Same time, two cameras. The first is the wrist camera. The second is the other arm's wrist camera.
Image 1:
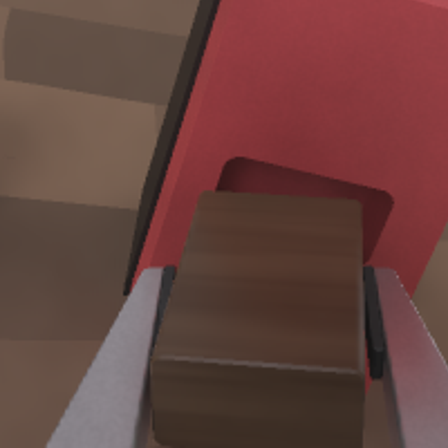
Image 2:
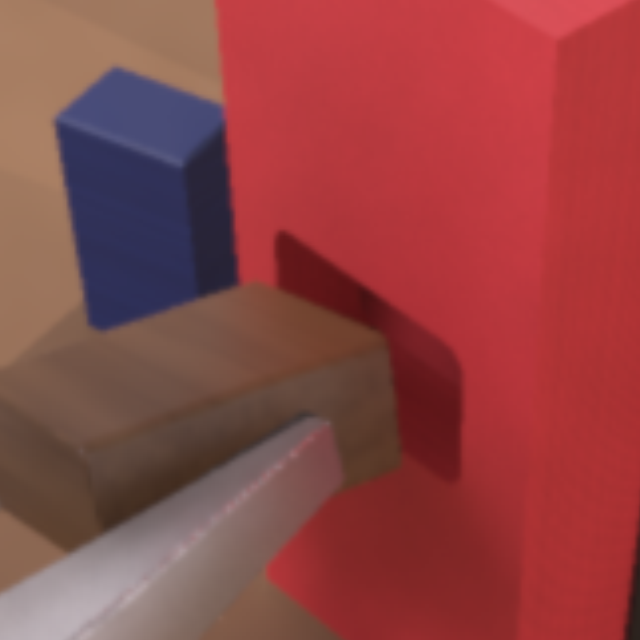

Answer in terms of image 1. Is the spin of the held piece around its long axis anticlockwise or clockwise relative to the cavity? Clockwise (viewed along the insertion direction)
Anticlockwise
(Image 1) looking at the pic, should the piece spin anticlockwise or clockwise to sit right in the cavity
clockwise
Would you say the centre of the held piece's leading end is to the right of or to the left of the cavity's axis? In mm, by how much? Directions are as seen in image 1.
Left, 3.8 mm
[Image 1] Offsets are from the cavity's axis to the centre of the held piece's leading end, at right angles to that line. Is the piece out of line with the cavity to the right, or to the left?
left
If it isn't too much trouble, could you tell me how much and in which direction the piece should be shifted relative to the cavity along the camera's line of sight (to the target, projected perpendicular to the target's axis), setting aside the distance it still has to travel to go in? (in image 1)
0.8 mm toward the camera
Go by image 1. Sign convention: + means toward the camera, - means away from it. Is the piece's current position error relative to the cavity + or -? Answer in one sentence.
The error is -.
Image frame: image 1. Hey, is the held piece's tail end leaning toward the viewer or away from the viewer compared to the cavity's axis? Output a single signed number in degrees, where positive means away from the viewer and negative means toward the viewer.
-7
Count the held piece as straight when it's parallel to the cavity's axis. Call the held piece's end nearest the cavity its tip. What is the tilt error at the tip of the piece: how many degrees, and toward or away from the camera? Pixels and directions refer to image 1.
7° away from the camera
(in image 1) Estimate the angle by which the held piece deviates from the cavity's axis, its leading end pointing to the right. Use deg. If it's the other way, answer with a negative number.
6
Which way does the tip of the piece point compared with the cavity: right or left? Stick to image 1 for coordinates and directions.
Right
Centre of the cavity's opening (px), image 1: (298, 213)
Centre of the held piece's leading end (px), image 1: (279, 231)
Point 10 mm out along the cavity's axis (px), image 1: (301, 252)
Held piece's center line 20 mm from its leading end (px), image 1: (269, 306)
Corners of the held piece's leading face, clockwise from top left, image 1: (198, 188), (362, 198), (359, 272), (200, 262)
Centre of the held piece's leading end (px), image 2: (328, 372)
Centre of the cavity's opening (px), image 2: (367, 358)
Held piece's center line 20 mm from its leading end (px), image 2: (190, 424)
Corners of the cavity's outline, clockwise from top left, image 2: (272, 220), (463, 355), (460, 493), (282, 362)
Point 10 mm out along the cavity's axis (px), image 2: (306, 395)
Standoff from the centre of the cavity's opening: 3.6 mm
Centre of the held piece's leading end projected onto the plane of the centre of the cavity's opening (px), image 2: (349, 360)
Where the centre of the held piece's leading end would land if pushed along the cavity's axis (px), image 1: (279, 217)
